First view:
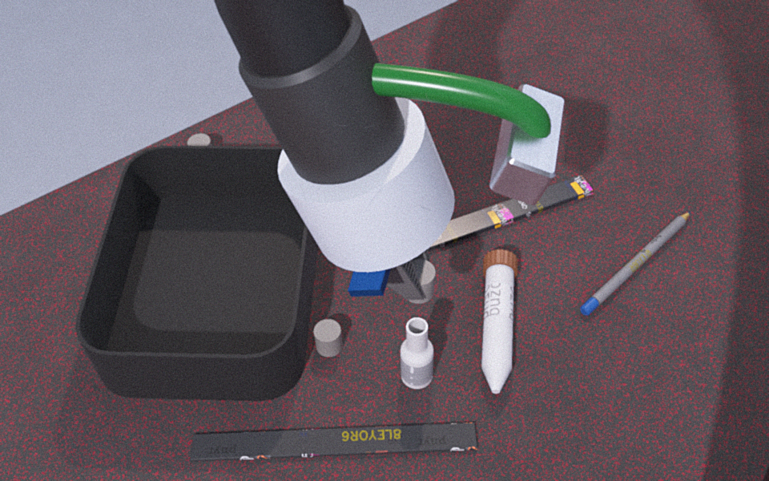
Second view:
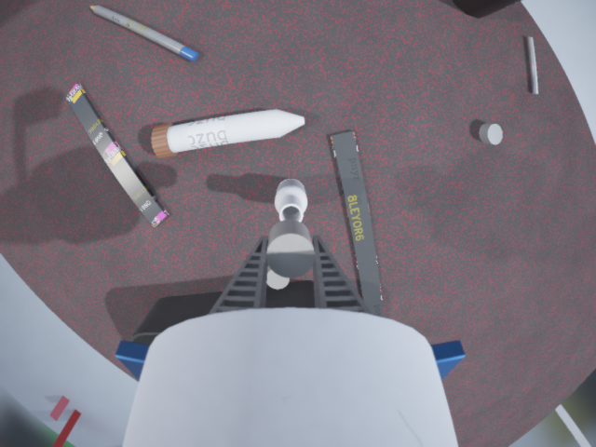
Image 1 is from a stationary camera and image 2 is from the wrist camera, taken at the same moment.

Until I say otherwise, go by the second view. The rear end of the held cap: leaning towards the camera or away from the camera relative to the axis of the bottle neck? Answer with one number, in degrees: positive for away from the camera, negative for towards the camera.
-1.6
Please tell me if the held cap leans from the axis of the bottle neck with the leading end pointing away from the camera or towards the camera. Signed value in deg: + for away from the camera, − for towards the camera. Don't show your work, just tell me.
1.6
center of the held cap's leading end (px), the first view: (418, 290)
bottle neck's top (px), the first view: (417, 326)
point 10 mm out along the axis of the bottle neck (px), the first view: (417, 317)
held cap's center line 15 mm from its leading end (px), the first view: (419, 275)
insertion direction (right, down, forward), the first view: [0.03, 0.62, 0.78]
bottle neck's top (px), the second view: (291, 215)
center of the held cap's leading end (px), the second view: (289, 239)
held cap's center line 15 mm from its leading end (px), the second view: (290, 252)
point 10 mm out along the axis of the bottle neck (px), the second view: (291, 221)
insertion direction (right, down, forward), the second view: [0.00, -0.30, 0.95]
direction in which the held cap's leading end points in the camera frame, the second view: [-0.02, -0.27, 0.96]
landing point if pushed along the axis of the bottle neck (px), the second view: (289, 214)
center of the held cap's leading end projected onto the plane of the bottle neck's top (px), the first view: (418, 325)
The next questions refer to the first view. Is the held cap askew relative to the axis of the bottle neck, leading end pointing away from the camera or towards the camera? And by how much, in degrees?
away, 1.7 degrees
